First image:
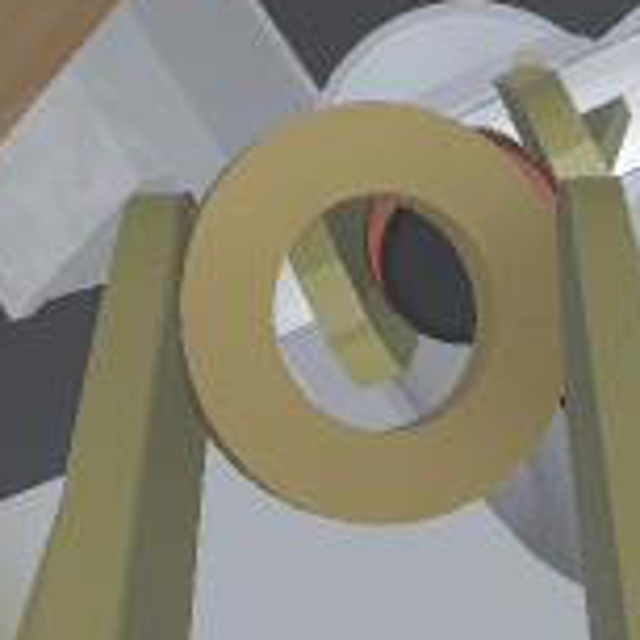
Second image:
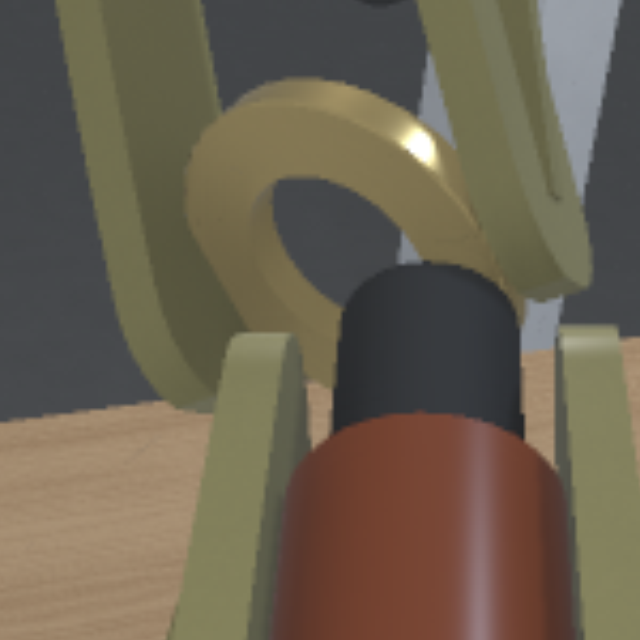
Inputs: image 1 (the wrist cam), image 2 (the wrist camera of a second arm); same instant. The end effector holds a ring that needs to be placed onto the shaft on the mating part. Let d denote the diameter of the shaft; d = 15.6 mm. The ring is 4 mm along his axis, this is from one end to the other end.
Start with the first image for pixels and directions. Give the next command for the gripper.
Tilt the ring's tail end 26° left and 10° down in the image, pivoting on its leading end. Shift the ring 7.8 mm right and 3.6 mm up in the image. Then slide it straight on.
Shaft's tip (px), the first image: (464, 261)
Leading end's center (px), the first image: (370, 314)
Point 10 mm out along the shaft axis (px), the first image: (463, 274)
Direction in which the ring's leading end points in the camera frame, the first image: [-0.43, 0.13, 0.89]
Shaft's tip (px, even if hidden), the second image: (429, 320)
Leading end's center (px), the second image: (337, 266)
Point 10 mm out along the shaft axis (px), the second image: (431, 250)
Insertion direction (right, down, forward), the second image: [0.03, 0.66, -0.75]
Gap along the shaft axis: 8.2 mm
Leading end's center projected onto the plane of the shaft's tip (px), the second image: (331, 324)
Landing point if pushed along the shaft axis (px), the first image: (377, 301)
